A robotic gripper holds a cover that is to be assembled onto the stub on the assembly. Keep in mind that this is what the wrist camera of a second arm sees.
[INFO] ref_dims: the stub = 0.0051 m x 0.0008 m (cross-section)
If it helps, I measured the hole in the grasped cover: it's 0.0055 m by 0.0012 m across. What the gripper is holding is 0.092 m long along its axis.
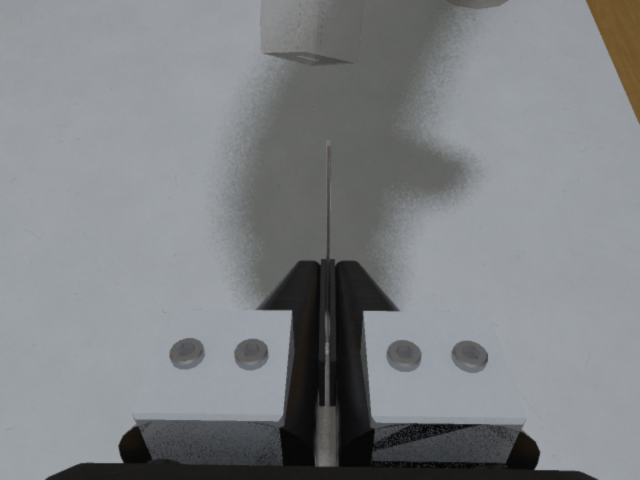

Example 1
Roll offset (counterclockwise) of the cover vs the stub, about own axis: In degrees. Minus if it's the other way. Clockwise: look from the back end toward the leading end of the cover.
40.8
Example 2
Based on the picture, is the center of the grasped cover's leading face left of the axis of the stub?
Yes
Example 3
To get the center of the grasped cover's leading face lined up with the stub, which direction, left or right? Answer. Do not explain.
Right
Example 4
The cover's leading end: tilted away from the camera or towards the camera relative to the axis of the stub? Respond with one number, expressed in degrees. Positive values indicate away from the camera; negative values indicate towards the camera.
3.7
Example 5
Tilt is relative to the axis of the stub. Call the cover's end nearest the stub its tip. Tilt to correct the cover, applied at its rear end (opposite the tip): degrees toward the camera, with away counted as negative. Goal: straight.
-3.7°
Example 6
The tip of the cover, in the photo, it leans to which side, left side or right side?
left
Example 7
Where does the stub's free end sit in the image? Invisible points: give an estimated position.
x=328, y=143
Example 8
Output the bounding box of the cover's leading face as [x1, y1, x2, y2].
[258, 51, 360, 66]
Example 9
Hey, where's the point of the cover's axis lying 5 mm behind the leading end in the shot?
x=310, y=27
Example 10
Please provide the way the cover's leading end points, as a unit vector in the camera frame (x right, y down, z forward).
[-0.07, 0.88, 0.47]
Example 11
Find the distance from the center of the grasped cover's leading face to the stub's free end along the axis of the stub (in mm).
15
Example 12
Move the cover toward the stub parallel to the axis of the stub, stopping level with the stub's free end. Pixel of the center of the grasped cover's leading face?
x=309, y=142
